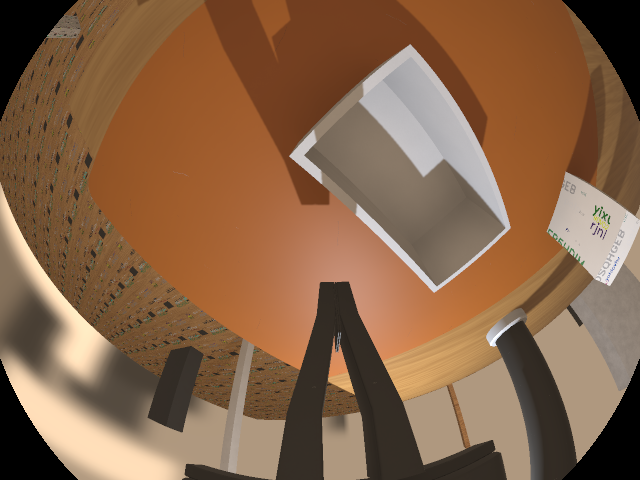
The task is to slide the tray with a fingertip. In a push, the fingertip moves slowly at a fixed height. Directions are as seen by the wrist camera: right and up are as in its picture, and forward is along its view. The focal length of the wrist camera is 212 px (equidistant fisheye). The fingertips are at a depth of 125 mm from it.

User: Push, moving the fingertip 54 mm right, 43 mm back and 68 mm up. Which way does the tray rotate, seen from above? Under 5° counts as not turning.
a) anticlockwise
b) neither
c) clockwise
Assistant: b

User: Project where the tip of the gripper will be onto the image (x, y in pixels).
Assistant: [452, 164]

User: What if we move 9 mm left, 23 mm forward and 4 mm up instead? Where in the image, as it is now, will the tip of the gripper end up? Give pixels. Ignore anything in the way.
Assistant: [318, 281]

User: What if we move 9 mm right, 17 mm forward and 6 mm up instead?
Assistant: [345, 279]
